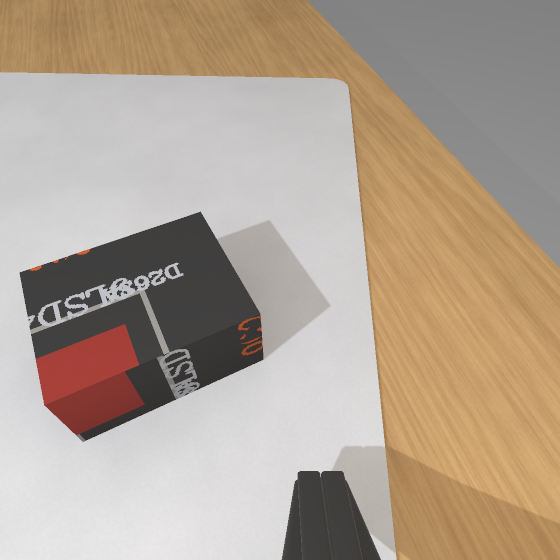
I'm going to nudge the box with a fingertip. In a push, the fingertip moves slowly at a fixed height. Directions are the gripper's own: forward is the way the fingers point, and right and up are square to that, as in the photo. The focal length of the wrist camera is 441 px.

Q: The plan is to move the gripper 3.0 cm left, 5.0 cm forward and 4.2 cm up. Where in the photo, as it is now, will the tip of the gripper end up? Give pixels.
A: (225, 291)

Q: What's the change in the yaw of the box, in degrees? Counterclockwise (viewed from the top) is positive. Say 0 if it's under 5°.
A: 32

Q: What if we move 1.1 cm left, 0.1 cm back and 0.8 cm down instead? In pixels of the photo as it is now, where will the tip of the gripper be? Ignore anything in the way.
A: (278, 519)

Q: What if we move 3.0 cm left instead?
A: (204, 491)
